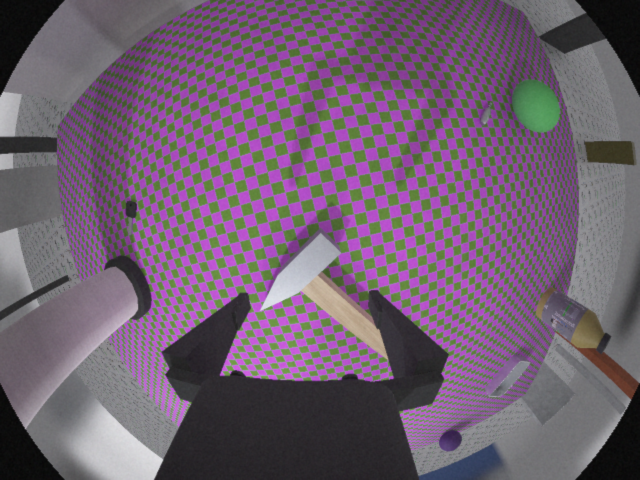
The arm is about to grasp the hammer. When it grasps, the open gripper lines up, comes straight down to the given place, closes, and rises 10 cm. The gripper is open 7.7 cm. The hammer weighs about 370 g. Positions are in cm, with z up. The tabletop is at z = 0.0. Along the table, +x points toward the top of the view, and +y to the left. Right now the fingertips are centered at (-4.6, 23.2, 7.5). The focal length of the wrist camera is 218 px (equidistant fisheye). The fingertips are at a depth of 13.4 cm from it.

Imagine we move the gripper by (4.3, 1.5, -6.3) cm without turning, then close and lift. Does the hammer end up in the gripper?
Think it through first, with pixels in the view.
Open fingertips: (251, 221) and (339, 217)
Their height above the table: 1.2 cm
Way in: clear.
Between the pads: nothing. They close 0.5 cm to the side of it.
Answer: No
